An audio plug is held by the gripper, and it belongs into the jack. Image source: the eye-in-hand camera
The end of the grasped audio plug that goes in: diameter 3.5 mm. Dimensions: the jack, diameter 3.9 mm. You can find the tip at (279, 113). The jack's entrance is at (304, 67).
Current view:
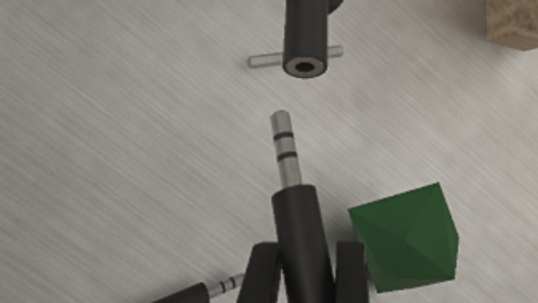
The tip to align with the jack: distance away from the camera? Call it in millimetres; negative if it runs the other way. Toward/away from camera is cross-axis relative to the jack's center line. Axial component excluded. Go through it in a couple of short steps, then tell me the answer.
Tip at (279, 113), jack at (304, 67)
Gap along the axis ≈ 11.6 mm
Pushed straight in, it lands at (282, 55)
Its miss has a component of 11.0 px closer to the camera
Scale that way ≈ 2.79 px/mm
Offset = 11.0 / 2.79 = 3.9 mm
=> 3.9

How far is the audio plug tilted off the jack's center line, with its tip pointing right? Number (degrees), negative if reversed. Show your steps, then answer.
Tip at (279, 113)
20 mm back along its center line: (300, 232)
If it were straight, that would be at (272, 233)
The difference has a component of 28.3 px right
At about 6.43 px/mm, that's 28.3 / 6.43 = 4.4 mm
Its rear end leans asin(4.4 / 20) = 13° that way, so its tip points left
=> -13

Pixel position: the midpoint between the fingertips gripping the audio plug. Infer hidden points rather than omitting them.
(309, 255)

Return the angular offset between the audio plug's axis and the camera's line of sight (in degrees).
66°
